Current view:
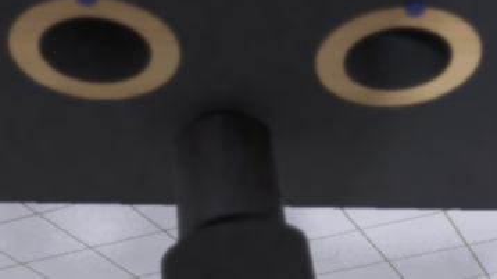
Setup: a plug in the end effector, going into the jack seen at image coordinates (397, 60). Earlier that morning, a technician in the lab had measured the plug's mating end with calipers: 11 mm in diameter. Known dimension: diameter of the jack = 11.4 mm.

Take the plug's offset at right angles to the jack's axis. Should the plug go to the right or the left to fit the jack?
It should go to the right.
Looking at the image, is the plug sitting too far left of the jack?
Yes
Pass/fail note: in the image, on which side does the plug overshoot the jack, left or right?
Left
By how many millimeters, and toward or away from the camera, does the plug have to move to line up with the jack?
10 mm toward the camera.
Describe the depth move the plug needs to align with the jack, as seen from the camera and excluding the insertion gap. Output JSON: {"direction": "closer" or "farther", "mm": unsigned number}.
{"direction": "closer", "mm": 10}
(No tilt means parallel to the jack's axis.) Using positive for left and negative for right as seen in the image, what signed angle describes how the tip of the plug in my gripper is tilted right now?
8°
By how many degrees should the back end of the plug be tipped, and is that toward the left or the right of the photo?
8°, toward the left.
